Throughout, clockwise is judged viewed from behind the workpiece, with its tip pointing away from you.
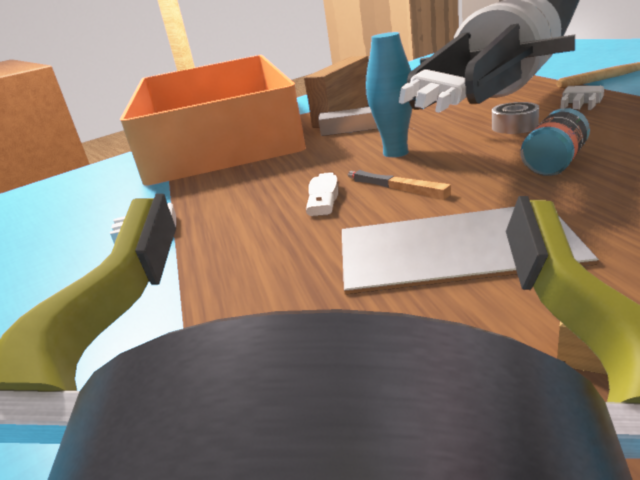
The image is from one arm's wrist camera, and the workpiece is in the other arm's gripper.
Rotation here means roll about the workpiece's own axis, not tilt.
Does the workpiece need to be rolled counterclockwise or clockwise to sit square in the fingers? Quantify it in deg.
Clockwise, 18.6°
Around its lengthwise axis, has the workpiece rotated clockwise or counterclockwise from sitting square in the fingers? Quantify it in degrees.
Counterclockwise, 18.6°
